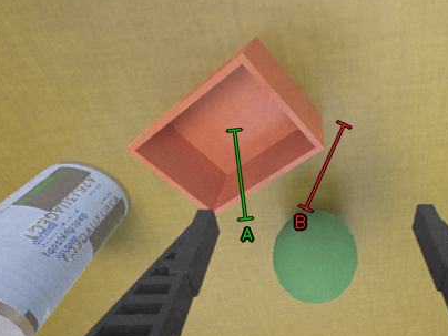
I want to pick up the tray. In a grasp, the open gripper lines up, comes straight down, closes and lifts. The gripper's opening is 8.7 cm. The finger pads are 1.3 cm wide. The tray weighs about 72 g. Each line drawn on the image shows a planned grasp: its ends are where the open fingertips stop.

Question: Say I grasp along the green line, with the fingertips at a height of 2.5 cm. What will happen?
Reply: It's held firmly, and lifts cleanly.
